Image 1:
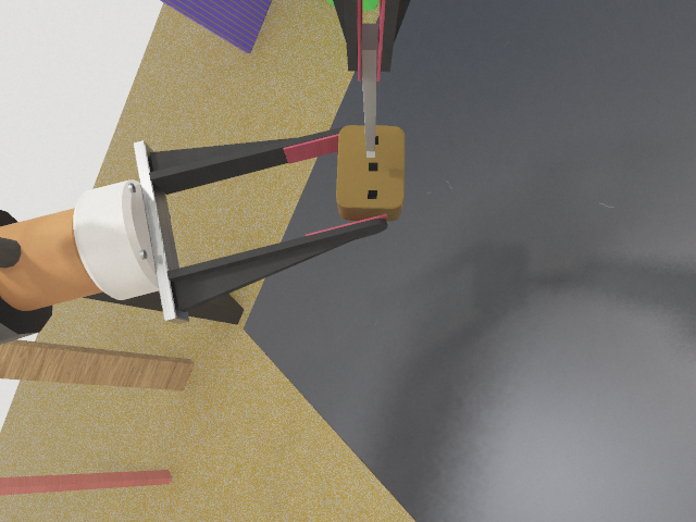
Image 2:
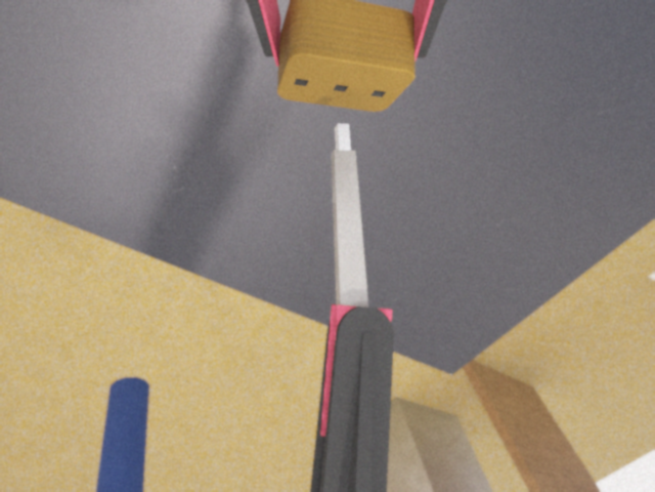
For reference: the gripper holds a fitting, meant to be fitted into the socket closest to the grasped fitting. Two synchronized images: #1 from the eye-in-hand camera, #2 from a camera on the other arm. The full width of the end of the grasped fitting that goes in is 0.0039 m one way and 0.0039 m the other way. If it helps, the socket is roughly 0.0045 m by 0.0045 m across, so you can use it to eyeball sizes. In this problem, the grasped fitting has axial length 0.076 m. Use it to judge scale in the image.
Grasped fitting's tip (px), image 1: [370, 154]
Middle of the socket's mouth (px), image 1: [373, 167]
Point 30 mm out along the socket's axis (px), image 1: [374, 139]
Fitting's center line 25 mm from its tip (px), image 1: [370, 124]
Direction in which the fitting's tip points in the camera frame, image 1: [0.04, 0.28, 0.96]
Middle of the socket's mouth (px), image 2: [340, 88]
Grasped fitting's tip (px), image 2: [341, 126]
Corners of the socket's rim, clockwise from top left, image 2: [336, 84], [348, 86], [344, 91], [332, 90]
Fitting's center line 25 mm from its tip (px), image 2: [345, 196]
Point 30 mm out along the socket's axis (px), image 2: [339, 170]
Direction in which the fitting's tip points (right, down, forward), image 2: [-0.05, -0.99, 0.13]
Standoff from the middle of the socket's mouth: 14.5 mm
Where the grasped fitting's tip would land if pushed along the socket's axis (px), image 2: [342, 86]
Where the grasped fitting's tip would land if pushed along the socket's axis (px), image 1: [370, 166]
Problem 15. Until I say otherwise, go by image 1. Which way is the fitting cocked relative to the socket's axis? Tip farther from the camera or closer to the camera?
Closer
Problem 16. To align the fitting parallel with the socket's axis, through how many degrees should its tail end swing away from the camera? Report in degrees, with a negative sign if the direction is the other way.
-4
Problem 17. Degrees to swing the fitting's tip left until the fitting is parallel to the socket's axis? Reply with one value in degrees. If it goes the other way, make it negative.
+1
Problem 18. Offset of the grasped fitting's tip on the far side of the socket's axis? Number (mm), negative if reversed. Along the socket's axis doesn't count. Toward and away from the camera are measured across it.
+0.2
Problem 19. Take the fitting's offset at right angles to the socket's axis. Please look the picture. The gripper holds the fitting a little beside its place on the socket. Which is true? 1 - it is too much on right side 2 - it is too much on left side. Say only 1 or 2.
2
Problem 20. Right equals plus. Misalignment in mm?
-1.3 mm
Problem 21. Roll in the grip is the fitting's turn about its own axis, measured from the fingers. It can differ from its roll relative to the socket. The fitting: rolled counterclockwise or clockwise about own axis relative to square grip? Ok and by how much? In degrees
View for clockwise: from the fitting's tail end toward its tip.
Hard to tell from this view: probably between 26° clockwise and 6° counterclockwise. A closer look or another angle would help.
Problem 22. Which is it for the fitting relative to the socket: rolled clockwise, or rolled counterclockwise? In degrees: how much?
Unclear from this view: somewhere between 15° clockwise and 17° counterclockwise. A closer look or another angle would help.
